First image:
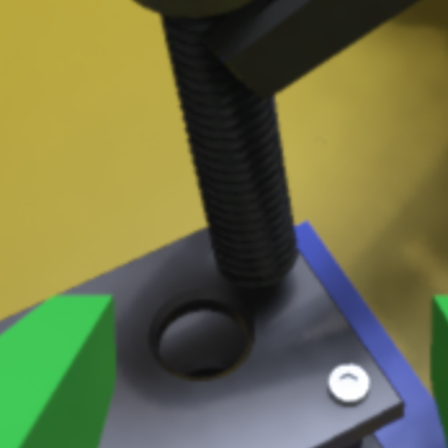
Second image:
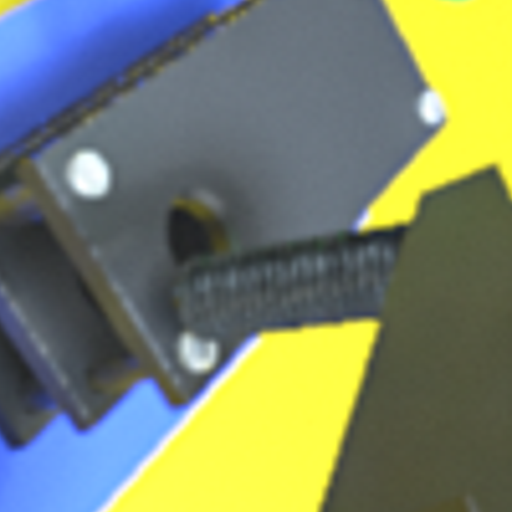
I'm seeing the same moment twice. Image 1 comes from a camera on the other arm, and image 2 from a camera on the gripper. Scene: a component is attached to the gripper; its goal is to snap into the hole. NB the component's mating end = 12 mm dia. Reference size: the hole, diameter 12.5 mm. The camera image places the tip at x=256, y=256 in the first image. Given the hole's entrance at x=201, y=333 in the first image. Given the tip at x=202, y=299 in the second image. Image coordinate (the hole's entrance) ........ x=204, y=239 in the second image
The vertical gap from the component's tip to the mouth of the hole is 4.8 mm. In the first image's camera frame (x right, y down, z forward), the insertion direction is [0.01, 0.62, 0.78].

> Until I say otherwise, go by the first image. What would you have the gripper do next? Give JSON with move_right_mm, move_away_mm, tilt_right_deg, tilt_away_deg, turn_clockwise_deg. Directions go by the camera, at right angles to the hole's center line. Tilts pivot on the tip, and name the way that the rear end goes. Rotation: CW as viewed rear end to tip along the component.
{"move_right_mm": -8.3, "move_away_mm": -8.9, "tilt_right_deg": 5, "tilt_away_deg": -7, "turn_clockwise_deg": 0}
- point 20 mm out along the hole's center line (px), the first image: x=193, y=253
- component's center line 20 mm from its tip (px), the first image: x=238, y=157
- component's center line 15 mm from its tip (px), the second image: x=295, y=286
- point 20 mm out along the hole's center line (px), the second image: x=310, y=200
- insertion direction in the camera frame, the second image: [-0.75, 0.24, 0.61]
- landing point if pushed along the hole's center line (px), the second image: x=178, y=307
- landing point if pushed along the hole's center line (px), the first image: x=257, y=275
